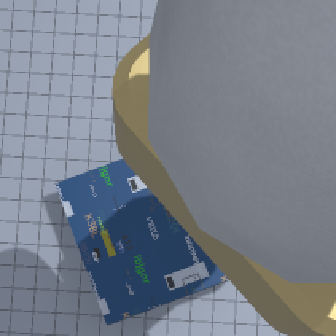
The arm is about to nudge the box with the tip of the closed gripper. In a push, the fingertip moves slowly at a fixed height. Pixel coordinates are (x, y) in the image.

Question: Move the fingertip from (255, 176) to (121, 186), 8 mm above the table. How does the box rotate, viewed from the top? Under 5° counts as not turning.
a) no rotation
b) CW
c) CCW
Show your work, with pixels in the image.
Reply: In the image, it goes mostly left.
The center of mass is at (142, 233).
The push's line passes above the center of mass.
Pushing left, above the center of mass, turns it counterclockwise.
Answer: c
